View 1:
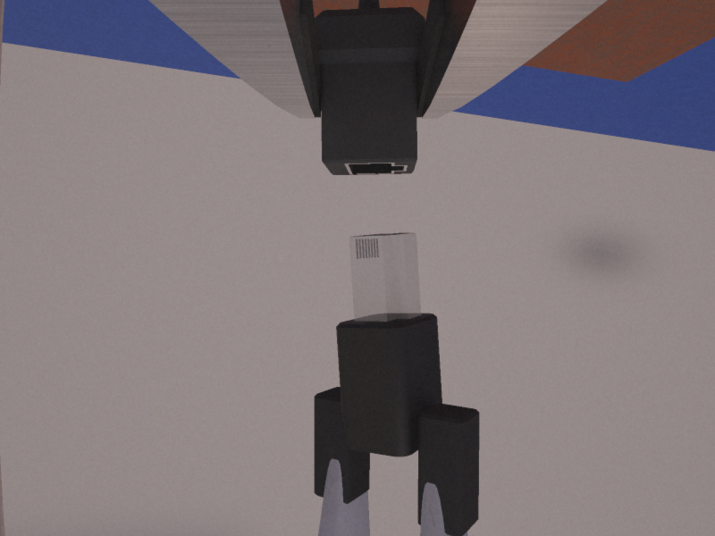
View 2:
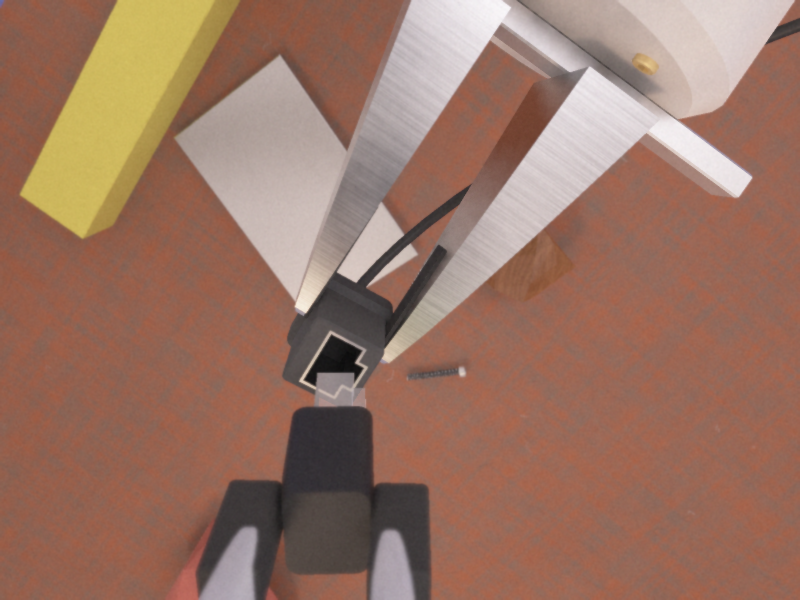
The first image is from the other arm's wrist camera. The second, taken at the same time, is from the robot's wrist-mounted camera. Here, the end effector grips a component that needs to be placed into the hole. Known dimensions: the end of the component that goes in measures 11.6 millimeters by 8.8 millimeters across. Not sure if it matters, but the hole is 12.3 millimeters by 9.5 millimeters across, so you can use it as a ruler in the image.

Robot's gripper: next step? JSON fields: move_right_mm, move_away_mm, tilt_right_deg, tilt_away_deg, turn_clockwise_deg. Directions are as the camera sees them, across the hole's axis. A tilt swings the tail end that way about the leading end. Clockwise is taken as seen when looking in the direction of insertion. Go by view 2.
{"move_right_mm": -1.8, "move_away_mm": -0.6, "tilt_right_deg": -3, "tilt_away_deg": -1, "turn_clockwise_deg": 30}
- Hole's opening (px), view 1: (370, 168)
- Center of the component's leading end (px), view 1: (382, 234)
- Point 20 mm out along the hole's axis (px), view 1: (372, 280)
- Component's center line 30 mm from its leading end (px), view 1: (392, 401)
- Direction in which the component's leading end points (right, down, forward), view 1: [-0.06, -1.00, -0.02]
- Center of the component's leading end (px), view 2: (336, 398)
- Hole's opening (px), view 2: (332, 365)
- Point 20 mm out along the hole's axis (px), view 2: (322, 417)
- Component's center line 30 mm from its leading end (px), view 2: (329, 502)
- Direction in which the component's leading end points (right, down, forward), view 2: [-0.04, -0.41, 0.91]
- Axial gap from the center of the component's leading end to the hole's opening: 1.18 cm
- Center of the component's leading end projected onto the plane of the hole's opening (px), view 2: (341, 369)
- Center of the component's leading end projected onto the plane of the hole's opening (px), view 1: (381, 168)
